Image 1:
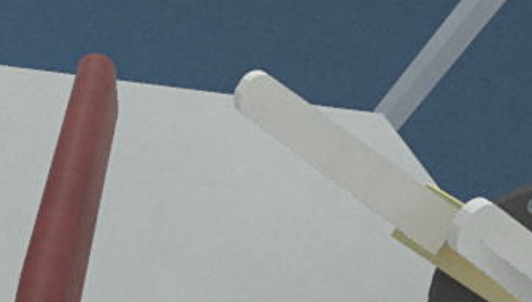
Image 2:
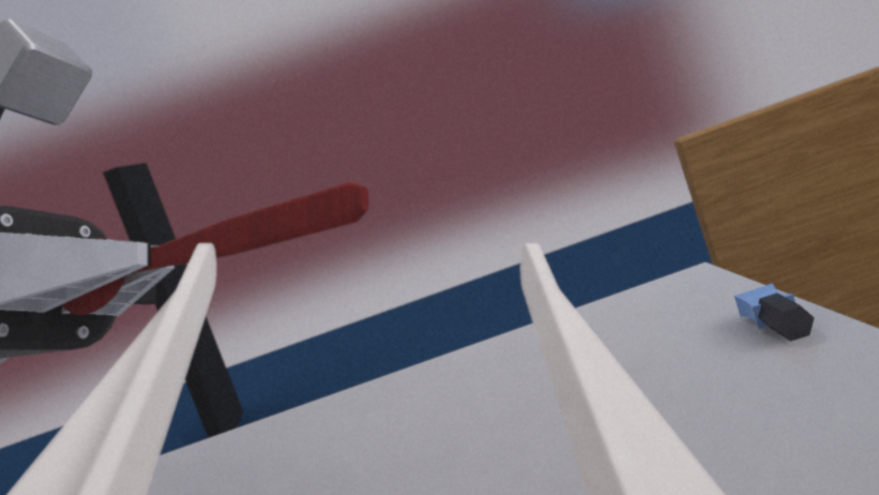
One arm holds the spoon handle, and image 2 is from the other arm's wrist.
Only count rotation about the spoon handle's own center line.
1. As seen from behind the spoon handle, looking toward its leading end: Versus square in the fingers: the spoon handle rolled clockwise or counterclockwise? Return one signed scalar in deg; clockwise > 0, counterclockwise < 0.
-5

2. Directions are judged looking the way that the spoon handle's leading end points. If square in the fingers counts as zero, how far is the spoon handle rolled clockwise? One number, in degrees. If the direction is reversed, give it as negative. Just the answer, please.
-5

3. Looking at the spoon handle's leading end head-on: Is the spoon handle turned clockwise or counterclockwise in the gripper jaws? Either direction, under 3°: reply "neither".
clockwise

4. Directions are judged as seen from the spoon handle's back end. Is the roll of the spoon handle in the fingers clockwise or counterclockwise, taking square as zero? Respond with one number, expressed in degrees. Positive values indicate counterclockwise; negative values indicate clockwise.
5
